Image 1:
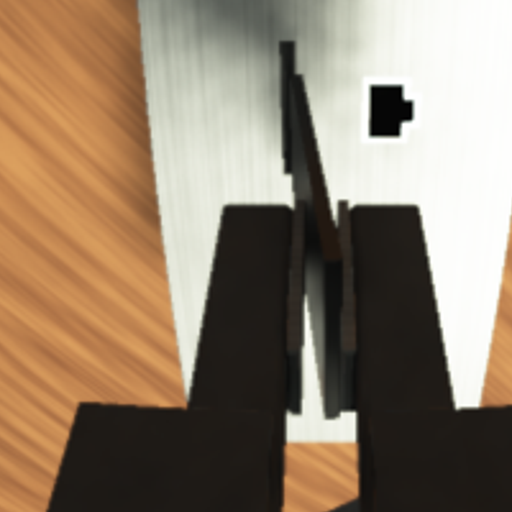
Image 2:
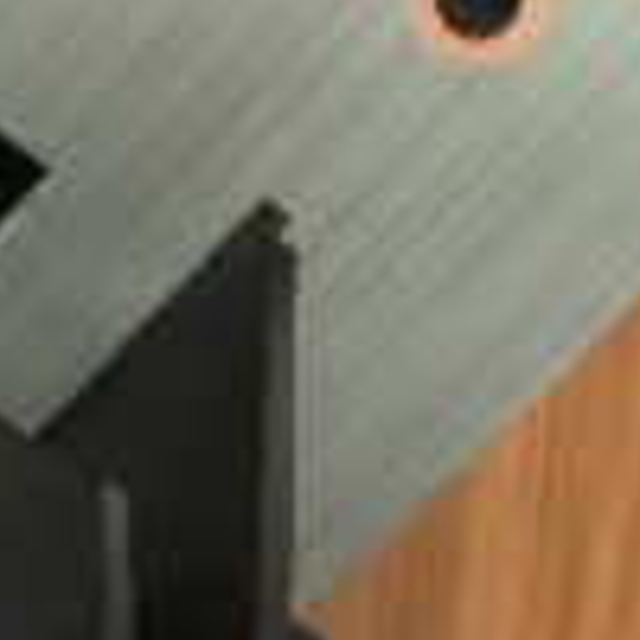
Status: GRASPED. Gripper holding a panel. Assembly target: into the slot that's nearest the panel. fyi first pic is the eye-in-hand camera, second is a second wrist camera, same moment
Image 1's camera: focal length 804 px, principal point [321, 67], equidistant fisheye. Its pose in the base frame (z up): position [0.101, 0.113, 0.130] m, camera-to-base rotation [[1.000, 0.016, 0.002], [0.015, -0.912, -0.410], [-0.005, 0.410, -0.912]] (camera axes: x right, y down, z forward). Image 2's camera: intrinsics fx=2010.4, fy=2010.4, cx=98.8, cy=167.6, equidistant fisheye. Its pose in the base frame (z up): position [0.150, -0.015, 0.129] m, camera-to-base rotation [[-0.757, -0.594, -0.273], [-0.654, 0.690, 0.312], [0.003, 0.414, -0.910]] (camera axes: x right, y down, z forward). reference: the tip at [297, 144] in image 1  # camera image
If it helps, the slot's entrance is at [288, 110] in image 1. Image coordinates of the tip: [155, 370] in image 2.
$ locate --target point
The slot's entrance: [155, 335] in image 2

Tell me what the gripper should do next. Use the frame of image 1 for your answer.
Swing the panel's rear end 6° to the left, pivoting on its tip. Shift the panel 2 mm to the left and 2 mm nearer to the camera. Then guide it straight in.
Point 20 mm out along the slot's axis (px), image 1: [284, 163]
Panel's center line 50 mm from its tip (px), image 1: [329, 325]
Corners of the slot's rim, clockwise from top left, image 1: [279, 41], [295, 41], [297, 174], [282, 174]
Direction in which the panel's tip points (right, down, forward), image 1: [-0.11, -0.40, 0.91]
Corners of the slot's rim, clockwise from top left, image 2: [265, 196], [294, 218], [53, 465], [24, 445]
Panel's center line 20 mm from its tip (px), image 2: [134, 507]
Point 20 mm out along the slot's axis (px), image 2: [163, 474]
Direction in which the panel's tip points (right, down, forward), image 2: [0.09, -0.35, 0.93]
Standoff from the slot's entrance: 10 mm
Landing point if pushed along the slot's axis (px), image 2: [151, 305]
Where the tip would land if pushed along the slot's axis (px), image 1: [299, 119]
